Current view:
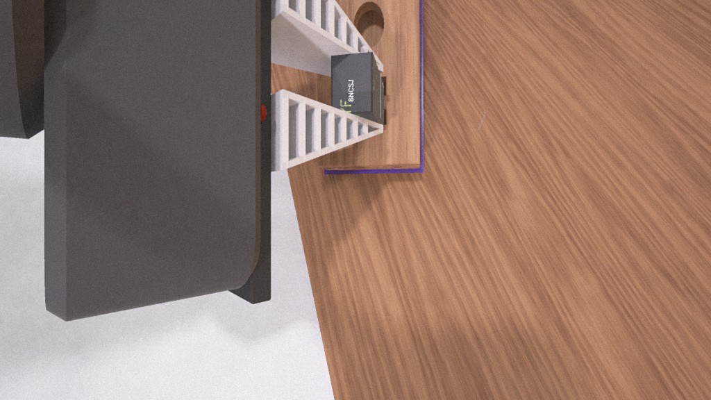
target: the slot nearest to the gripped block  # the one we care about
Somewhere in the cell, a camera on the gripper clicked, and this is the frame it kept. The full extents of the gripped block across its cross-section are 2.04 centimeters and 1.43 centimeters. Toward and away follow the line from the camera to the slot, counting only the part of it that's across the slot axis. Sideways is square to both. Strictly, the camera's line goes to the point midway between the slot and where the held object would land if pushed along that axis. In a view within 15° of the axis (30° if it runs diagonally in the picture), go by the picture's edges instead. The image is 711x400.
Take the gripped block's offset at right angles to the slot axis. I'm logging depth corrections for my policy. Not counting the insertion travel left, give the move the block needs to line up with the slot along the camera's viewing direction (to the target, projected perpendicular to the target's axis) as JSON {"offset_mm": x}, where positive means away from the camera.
{"offset_mm": 4}

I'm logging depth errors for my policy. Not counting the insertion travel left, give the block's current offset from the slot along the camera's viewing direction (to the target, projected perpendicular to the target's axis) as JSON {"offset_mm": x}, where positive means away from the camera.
{"offset_mm": -4}

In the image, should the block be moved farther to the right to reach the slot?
Yes
